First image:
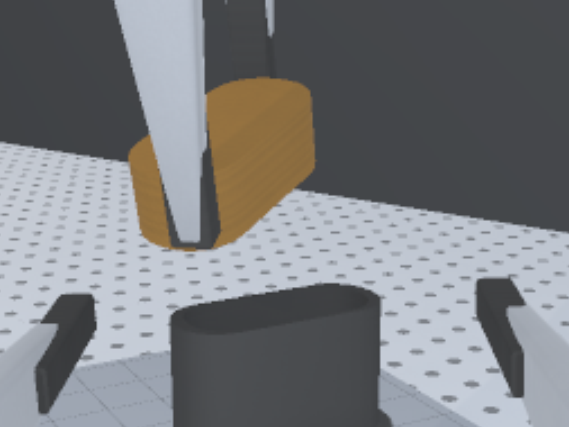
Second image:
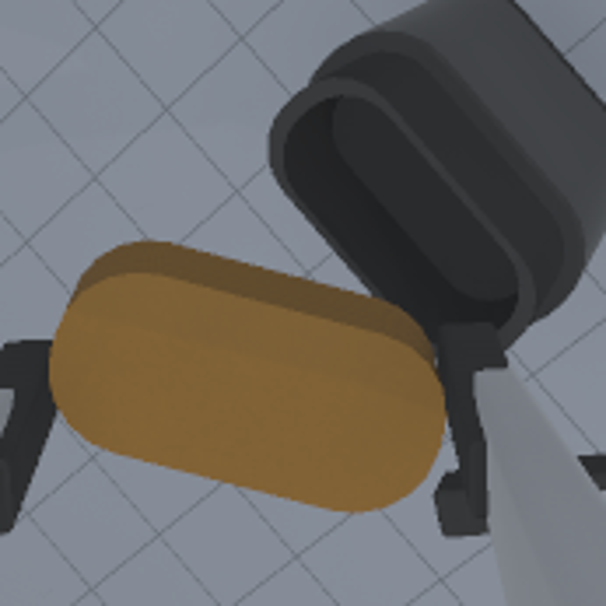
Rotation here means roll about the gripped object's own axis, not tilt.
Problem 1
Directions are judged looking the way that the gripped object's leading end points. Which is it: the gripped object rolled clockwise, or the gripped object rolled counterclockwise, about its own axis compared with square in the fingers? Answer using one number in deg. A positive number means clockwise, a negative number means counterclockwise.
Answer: 18
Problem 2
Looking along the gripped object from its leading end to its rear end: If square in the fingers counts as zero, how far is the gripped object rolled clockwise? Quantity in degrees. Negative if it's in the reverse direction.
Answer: -18
